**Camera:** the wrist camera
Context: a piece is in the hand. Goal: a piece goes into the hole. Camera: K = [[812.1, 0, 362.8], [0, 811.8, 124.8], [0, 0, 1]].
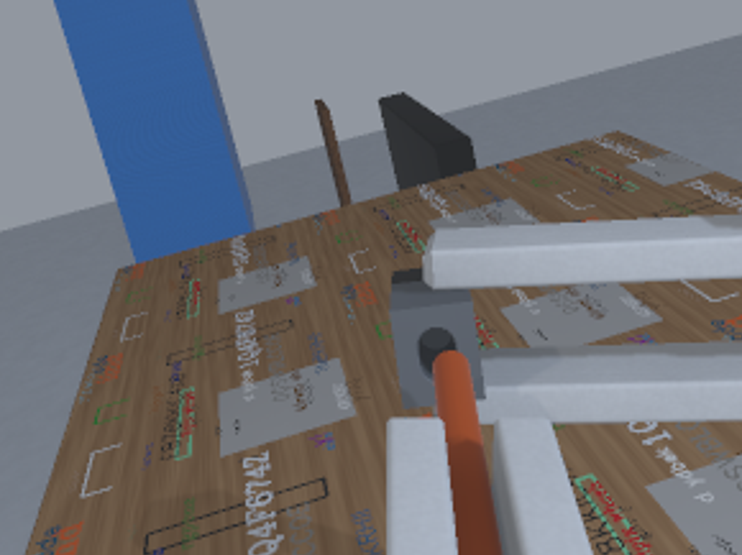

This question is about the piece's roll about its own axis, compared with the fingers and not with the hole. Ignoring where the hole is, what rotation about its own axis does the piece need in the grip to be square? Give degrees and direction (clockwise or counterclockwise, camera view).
8.2° clockwise
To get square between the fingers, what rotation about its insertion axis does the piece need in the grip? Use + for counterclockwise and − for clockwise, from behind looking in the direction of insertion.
-8.2°
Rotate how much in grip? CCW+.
-8.2°
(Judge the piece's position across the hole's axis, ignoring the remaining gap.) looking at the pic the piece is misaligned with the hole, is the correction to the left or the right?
to the left
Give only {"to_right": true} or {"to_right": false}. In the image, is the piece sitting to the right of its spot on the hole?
{"to_right": true}
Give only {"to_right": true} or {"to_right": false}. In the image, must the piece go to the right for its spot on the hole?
{"to_right": false}
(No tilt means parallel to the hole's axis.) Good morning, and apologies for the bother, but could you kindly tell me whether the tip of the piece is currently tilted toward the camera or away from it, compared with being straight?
Toward
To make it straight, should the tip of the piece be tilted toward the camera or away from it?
The tip should be tilted 11.6° away from the camera.
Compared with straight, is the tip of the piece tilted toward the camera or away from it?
The tip is tilted 11.6° toward the camera.
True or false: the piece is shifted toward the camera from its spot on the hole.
False
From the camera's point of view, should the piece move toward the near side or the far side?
Toward the near side.
